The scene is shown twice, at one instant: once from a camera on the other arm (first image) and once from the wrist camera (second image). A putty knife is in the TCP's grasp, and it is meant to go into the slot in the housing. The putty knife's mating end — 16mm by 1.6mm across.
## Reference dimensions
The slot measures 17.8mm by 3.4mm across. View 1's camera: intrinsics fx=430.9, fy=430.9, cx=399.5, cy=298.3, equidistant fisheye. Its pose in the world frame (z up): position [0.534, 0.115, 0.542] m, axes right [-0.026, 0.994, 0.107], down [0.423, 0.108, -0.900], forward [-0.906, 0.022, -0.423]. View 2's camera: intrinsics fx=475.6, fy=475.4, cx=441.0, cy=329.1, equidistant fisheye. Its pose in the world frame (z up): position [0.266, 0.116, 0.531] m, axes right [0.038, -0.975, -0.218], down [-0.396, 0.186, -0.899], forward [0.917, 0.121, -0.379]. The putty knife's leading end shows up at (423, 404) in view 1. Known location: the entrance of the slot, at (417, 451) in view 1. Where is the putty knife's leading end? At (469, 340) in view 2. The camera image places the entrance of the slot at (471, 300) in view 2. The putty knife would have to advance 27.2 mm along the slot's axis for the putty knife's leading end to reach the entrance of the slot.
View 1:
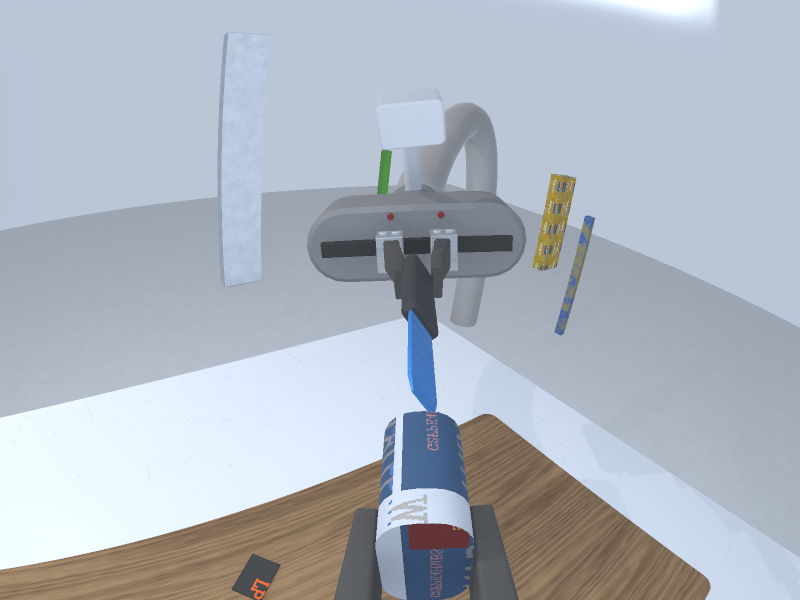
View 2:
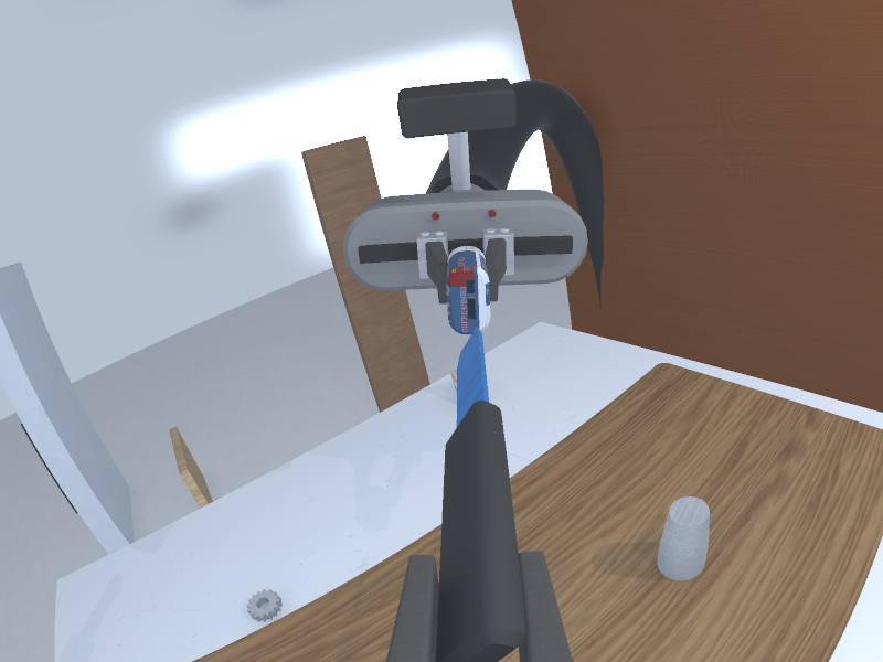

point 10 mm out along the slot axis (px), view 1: (417, 426)
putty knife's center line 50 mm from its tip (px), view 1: (420, 329)
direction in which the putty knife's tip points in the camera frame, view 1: [-0.02, 0.40, -0.91]
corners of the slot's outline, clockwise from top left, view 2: (466, 280), (474, 280), (476, 319), (468, 319)
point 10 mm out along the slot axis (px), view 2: (472, 309)
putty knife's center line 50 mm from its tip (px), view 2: (472, 417)
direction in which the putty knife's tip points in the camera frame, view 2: [0.03, -0.42, 0.91]
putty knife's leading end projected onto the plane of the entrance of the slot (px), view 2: (467, 312)
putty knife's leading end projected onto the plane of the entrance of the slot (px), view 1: (425, 466)
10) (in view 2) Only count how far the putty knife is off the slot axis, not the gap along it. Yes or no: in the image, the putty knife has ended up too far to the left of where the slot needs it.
Yes
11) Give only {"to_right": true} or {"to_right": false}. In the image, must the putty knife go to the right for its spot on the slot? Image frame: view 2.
{"to_right": true}
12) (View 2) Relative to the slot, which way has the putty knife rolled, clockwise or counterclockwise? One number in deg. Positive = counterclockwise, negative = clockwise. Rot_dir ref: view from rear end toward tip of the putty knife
-31
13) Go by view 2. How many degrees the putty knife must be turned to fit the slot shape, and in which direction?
31° counterclockwise
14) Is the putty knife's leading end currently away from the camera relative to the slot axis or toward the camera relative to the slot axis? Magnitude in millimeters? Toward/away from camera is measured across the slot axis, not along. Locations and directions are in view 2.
away, 5.6 mm
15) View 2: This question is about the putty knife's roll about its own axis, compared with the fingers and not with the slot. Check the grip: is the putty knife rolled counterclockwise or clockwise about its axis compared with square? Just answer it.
clockwise
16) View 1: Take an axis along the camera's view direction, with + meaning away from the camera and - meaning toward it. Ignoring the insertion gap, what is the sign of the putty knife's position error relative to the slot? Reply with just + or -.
+
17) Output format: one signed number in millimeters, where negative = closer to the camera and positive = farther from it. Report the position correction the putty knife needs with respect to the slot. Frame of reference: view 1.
-5.6
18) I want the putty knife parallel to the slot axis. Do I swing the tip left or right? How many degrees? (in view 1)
0°
